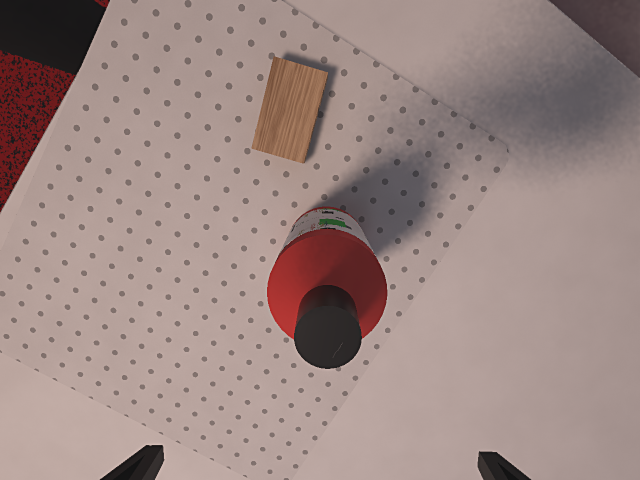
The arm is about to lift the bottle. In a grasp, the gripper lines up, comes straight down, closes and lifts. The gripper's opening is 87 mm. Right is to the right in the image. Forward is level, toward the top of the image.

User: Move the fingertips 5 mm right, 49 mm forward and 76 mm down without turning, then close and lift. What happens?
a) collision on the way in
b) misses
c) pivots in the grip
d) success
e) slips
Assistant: b

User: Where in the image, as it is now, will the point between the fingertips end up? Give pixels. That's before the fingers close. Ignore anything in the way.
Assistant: [332, 231]

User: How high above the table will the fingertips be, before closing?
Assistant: 160 mm

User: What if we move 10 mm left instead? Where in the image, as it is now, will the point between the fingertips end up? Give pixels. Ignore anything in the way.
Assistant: [285, 455]

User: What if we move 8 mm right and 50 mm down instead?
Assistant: [342, 364]

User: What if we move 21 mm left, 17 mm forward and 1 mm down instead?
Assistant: [243, 398]

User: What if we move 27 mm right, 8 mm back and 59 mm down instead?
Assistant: [384, 371]

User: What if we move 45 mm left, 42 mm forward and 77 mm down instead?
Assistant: [221, 247]
